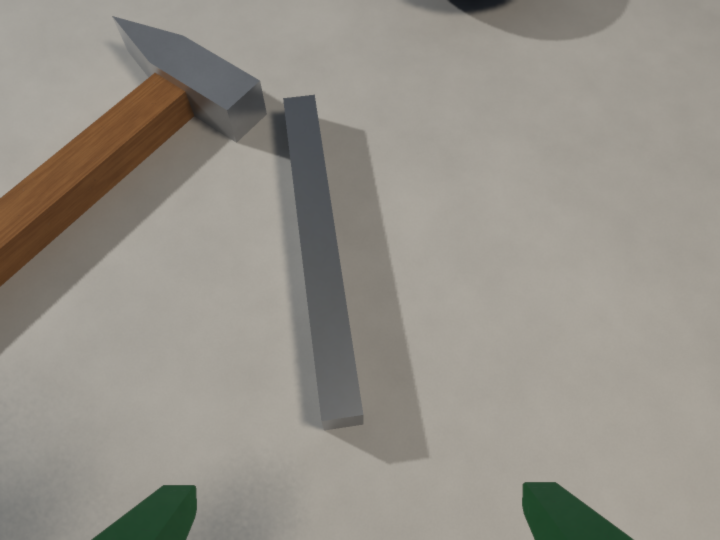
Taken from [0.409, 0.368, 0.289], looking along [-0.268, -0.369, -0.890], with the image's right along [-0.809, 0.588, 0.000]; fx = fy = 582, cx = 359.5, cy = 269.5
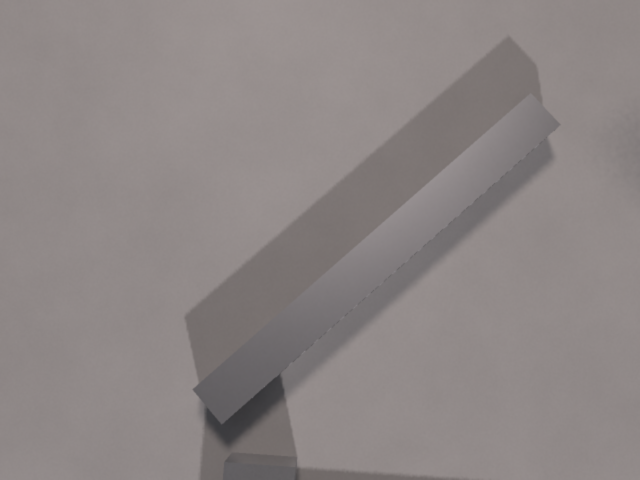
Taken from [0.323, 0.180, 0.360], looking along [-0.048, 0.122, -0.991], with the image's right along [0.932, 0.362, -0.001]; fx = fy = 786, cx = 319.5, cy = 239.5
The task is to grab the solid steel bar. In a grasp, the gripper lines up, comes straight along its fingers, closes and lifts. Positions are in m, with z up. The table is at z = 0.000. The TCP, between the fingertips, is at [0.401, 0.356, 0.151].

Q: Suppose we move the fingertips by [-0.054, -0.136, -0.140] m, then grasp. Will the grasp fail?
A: No.
